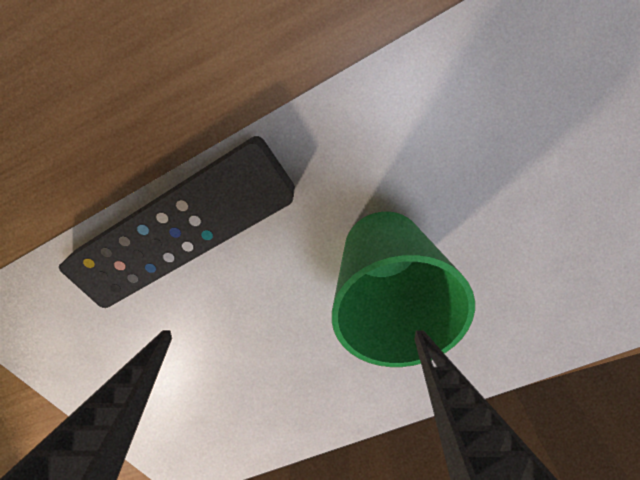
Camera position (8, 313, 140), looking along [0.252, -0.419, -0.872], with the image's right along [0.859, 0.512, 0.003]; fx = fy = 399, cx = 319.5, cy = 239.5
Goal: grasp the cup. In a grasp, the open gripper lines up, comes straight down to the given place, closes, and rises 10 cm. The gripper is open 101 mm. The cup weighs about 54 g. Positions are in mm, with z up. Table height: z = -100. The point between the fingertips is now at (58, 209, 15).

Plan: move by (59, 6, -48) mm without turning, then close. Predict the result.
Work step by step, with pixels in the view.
Open fingertips: (305, 307) and (489, 308)
Their height above the table: 67 mm
Way in: clear.
The fingers overlap it by 7 mm from their tips.
Width at the pads: 75 mm
Once gripped, the pads press on it about 5° from head-on.
Weight: about 54 g
Center of mass: (390, 274), 4 mm horizontally from the middle of where it's gripped
The pads can hold that.
Answer: It's held firmly, and lifts cleanly.

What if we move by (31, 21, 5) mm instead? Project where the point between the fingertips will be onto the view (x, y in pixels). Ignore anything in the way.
(384, 338)

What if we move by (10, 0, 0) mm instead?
(315, 343)

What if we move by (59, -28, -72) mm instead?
(359, 320)

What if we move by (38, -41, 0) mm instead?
(322, 420)

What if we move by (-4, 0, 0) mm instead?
(284, 330)

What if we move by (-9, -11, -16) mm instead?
(266, 317)

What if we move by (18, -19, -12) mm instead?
(308, 357)

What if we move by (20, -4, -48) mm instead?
(326, 290)
